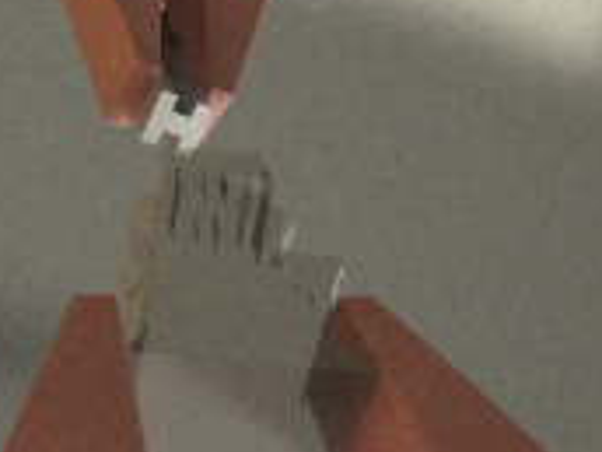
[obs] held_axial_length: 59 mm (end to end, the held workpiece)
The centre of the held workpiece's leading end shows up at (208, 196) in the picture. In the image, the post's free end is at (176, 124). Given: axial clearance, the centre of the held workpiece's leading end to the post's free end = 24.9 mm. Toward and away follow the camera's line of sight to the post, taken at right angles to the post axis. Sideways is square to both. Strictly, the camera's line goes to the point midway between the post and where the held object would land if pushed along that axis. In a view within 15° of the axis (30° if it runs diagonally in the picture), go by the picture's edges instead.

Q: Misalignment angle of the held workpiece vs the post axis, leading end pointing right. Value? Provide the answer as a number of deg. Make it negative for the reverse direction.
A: 8

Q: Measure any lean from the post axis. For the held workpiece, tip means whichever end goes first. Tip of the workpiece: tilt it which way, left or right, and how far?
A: 8° to the left

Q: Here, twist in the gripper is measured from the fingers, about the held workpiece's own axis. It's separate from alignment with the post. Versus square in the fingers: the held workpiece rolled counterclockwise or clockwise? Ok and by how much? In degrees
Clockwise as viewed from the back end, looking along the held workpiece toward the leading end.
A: 0 degrees

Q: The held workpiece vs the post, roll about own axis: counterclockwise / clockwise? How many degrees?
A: Counterclockwise, 17 degrees

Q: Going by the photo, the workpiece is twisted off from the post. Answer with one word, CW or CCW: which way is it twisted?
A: CCW

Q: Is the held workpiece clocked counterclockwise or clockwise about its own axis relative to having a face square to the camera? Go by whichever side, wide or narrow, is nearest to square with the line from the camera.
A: Clockwise

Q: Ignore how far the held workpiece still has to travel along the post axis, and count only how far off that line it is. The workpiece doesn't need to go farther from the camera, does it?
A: No, it doesn't.
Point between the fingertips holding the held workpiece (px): (217, 347)
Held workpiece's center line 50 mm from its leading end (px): (232, 384)
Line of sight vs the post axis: 25 degrees
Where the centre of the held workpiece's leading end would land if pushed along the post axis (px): (181, 138)
